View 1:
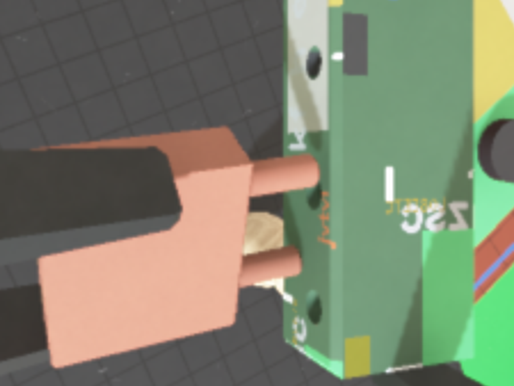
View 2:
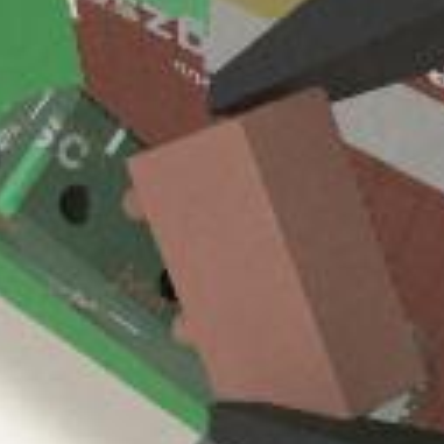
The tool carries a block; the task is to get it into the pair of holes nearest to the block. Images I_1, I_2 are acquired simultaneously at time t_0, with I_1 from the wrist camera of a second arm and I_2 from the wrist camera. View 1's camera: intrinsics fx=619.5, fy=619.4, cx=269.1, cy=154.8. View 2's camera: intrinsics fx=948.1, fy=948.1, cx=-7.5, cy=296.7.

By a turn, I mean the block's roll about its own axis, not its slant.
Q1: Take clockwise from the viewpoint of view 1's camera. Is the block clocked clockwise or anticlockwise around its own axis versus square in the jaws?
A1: Anticlockwise
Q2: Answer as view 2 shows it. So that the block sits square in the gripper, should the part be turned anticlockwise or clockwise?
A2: Clockwise
